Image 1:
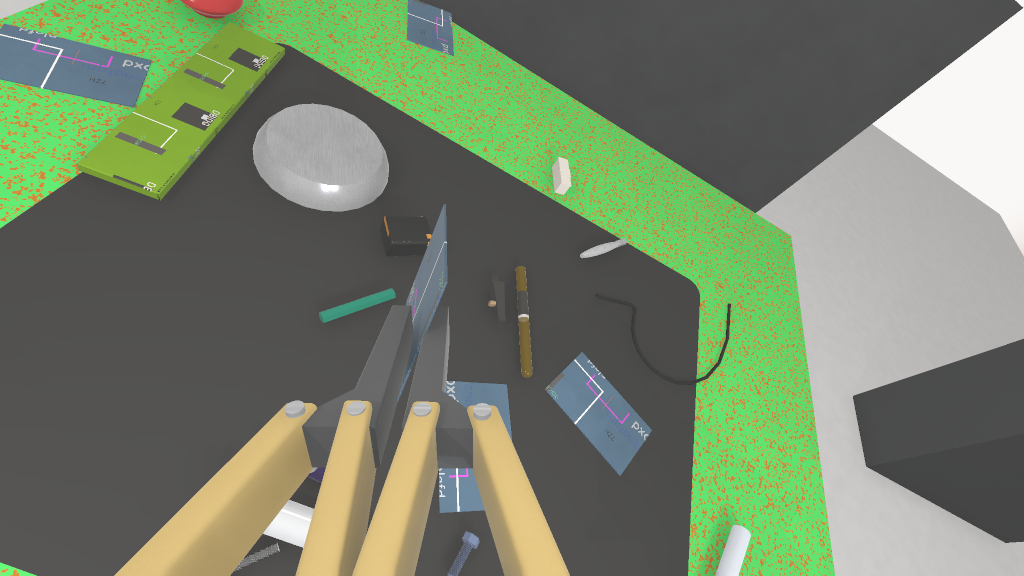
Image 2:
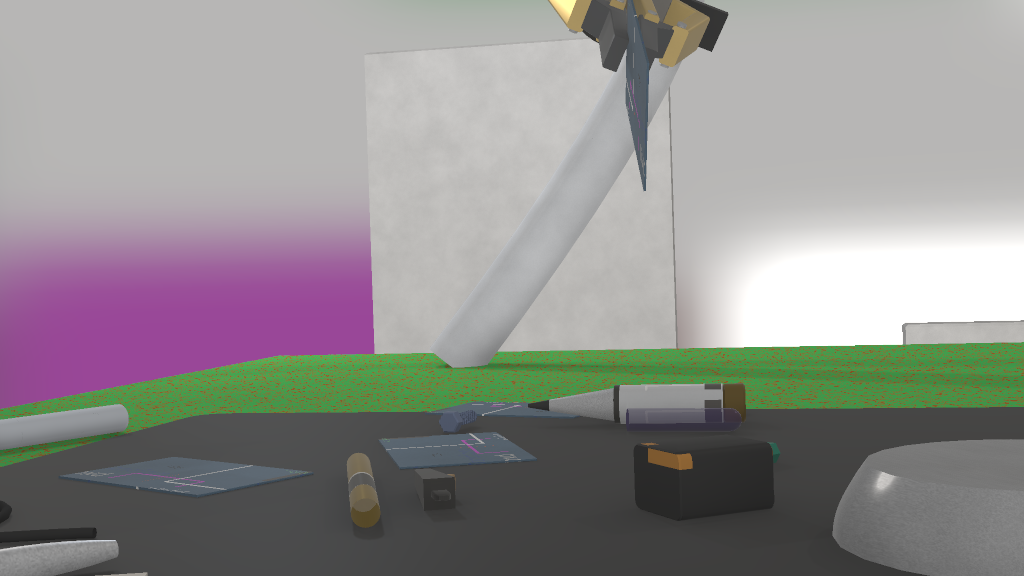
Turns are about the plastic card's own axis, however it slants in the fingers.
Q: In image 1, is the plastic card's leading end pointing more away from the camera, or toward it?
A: away
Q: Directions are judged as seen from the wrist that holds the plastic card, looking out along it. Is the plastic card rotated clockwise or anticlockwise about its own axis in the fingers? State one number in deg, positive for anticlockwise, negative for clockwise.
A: -22
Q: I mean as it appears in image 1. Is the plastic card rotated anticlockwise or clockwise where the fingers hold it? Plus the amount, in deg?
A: 22° clockwise
